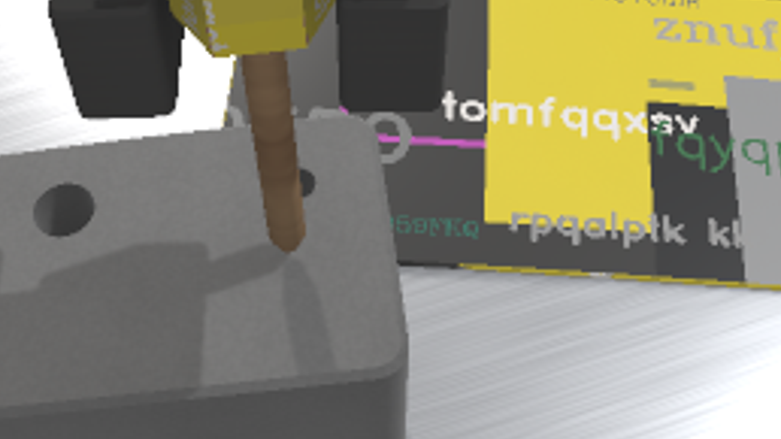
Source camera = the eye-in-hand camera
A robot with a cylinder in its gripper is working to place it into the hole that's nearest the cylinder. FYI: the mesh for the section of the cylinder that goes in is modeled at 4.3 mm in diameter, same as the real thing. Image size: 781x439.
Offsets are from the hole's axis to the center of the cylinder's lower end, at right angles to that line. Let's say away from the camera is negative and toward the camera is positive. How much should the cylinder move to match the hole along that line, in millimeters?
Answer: -9 mm

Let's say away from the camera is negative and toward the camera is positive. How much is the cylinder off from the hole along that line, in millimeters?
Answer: +9 mm

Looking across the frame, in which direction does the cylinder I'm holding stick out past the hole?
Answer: To the left.

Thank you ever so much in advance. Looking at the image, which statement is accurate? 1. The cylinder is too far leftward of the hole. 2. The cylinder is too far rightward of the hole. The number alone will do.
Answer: 1

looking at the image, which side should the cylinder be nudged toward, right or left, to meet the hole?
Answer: right
